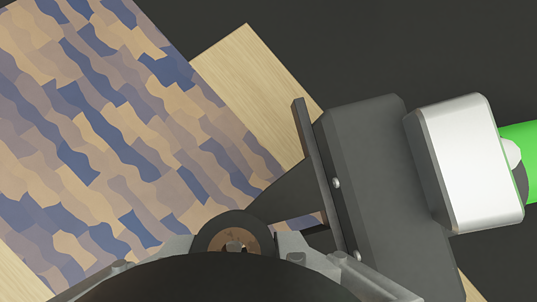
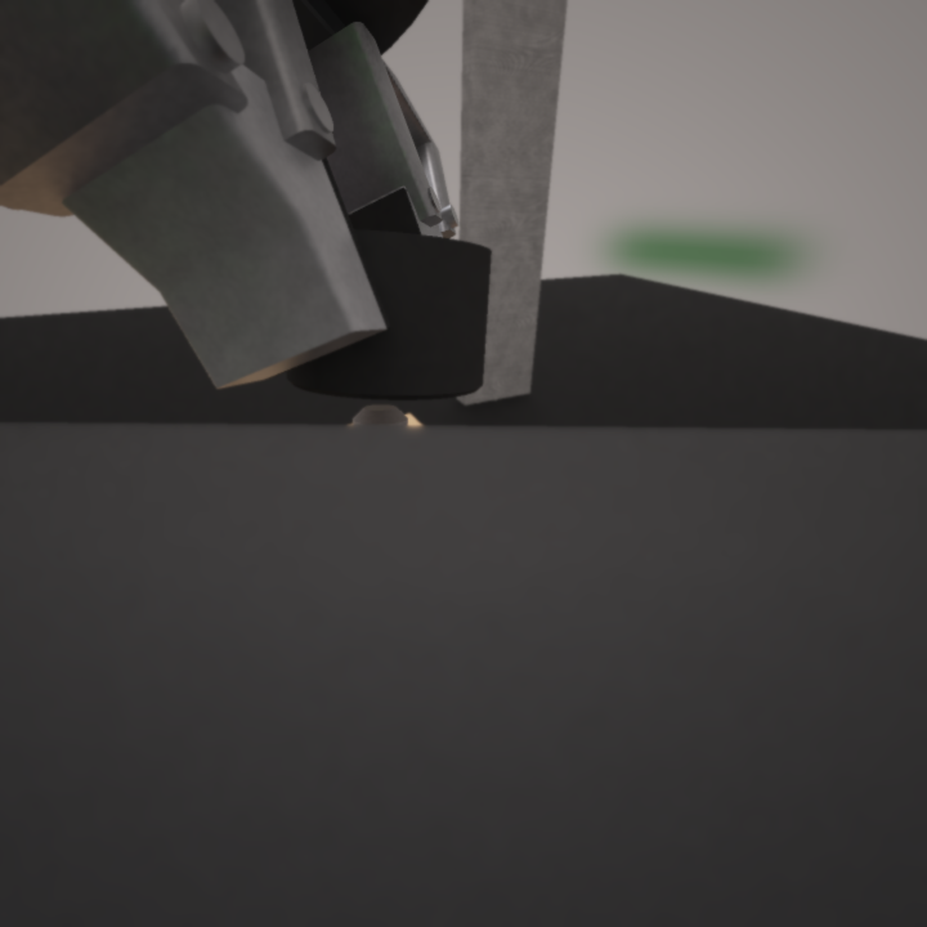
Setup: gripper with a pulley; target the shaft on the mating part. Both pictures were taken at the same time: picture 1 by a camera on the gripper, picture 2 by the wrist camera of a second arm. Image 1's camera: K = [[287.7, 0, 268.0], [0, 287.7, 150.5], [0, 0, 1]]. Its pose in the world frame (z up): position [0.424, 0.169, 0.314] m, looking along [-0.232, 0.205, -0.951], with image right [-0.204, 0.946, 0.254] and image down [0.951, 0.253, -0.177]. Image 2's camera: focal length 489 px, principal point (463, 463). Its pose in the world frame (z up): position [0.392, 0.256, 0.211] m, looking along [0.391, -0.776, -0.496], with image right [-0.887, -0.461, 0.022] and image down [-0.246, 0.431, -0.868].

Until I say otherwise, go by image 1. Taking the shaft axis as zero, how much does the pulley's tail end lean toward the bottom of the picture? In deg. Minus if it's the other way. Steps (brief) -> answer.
Leading end at (237, 245)
10 mm back along its center line: (235, 249)
If it were straight, that would be at (236, 250)
The difference has a component of 1.1 px toward the top of the picture
At about 2.54 px/mm, that's 1.1 / 2.54 = 0.4 mm
Its tail end leans asin(0.4 / 10) = 2° that way, so its leading end points toward the bottom of the picture
So: -2
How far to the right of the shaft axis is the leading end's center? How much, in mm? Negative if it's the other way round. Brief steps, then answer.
Leading end at (237, 245), shaft at (230, 250)
Gap along the axis ≈ 4.8 mm
Pushed straight on, it lands at (238, 243)
Its miss has a component of 7.6 px to the right
Scale that way ≈ 2.2 px/mm
Offset = 7.6 / 2.2 = 3.5 mm
So: 3.5
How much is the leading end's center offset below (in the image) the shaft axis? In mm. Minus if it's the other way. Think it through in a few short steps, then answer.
Leading end at (237, 245), shaft at (230, 250)
Gap along the axis ≈ 4.8 mm
Pushed straight on, it lands at (238, 243)
Its miss has a component of 7.1 px toward the top of the picture
Scale that way ≈ 2.26 px/mm
Offset = 7.1 / 2.26 = 3.1 mm
So: -3.1
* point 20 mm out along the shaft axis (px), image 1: (226, 262)
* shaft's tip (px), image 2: (380, 407)
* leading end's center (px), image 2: (387, 383)
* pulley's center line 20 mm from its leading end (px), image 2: (388, 252)
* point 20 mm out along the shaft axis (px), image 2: (375, 286)
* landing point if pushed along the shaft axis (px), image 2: (388, 412)
